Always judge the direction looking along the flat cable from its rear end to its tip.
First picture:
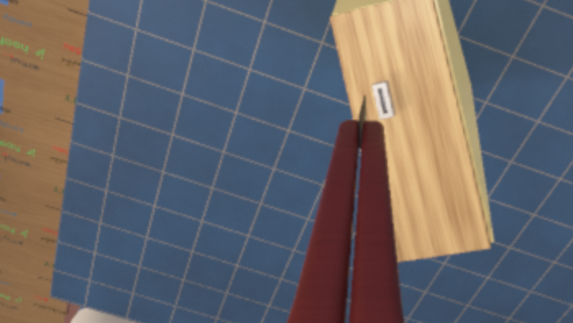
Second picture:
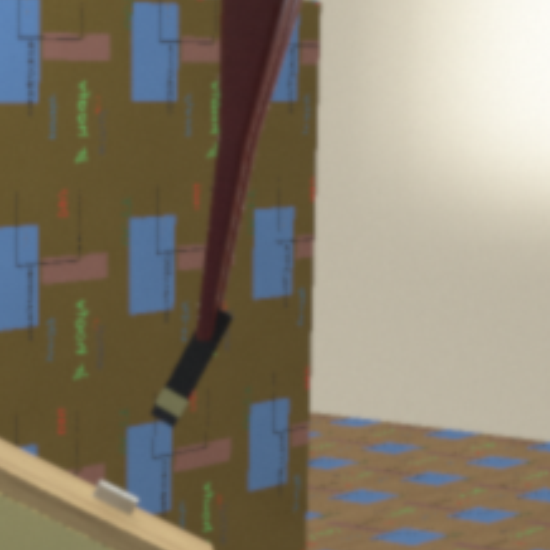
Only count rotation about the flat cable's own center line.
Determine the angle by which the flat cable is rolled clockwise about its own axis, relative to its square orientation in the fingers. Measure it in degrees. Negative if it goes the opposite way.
-1.8
